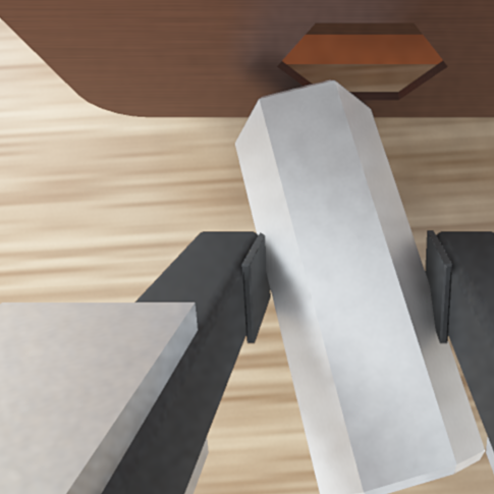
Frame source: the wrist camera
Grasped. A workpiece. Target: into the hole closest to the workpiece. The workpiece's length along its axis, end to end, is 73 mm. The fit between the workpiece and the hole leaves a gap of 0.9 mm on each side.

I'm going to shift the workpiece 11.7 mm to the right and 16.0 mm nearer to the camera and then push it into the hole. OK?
No. Swing the workpiece's rear end 15 deg to the left and 9 deg further from the camera, pivoting on its tip. Then make that move, and push it straight in.
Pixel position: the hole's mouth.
(362,66)
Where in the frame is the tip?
(301,121)
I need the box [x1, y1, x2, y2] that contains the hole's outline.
[281, 23, 444, 100]
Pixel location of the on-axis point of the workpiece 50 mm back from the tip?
(368,352)
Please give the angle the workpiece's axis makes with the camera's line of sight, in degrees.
58 deg
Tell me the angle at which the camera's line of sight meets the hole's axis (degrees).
61 deg
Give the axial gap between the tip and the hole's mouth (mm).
3.7 mm
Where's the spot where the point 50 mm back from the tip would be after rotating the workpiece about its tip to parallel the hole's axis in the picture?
(298,365)
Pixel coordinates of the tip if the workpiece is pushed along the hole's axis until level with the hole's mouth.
(302,104)
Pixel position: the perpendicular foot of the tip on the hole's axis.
(362,85)
